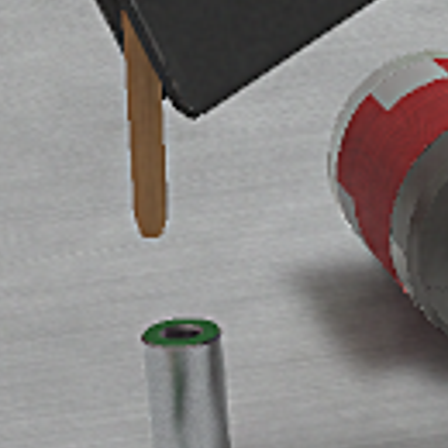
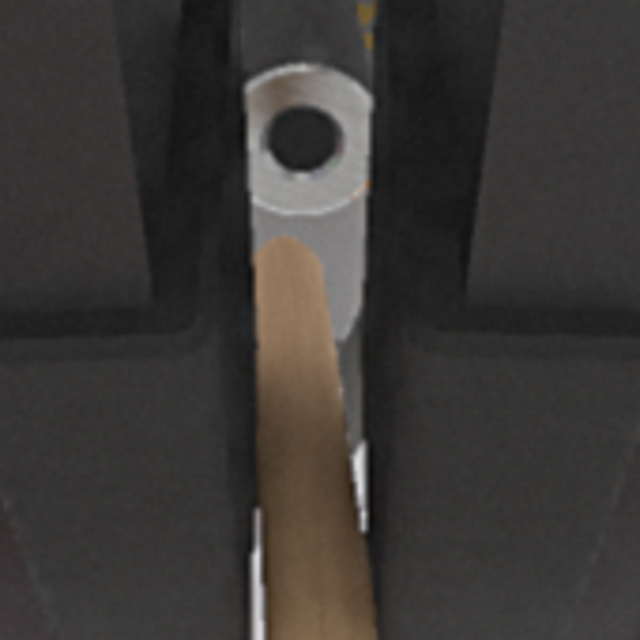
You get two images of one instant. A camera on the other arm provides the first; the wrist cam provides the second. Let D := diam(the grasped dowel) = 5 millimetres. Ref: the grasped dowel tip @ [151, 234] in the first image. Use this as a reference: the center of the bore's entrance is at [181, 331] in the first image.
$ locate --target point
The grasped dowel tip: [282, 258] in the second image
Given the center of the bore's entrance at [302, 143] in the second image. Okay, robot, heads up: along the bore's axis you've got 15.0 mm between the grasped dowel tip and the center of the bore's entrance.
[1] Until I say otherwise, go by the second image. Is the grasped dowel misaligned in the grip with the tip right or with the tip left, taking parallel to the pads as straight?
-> Left
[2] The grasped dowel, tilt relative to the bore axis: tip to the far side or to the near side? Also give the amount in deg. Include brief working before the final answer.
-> Tip at [282, 258]
30 mm back along its center line: [307, 499]
If it were straight, that would be at [289, 516]
The difference has a component of 15.7 px to the near side
At about 16.51 px/mm, that's 15.7 / 16.51 = 1.0 mm
Its back end leans asin(1.0 / 30) = 2° that way, so its tip points to the far side
Final answer: 2 degrees to the far side
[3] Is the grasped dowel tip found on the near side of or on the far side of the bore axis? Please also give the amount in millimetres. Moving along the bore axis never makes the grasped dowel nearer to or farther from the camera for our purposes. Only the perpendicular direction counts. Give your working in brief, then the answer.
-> The second image: tip at [282, 258], bore at [302, 143]
The first image: tip at [151, 234], bore at [181, 331]
Let g be the gap along the axis, d the offset away from the second image's camera, and s the offset to the right in the second image
s ≈ -1.7 mm
In the second image it looks 7.7 mm out along the axis: 0.35 g + 0.94 d + 0.02 s = 7.7
In the first image it looks 14.3 mm out along the axis: 0.94 g - 0.11 d - 0.33 s = 14.3
Solving: g = 14.9 mm, d = 2.7 mm
Final answer: 2.7 mm to the far side
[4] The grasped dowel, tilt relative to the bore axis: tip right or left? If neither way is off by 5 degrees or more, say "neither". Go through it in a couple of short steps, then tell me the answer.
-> Tip at [282, 258]
30 mm back along its center line: [307, 499]
If it were straight, that would be at [289, 516]
The difference has a component of 18.9 px right
At about 20.29 px/mm, that's 18.9 / 20.29 = 0.9 mm
Its back end leans asin(0.9 / 30) = 2° that way, so its tip points left
Final answer: neither
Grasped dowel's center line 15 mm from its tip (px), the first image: [146, 130]
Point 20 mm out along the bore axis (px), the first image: [169, 199]
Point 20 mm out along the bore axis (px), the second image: [309, 252]
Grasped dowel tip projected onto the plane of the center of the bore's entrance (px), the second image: [280, 176]
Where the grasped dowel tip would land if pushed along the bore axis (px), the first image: [160, 331]
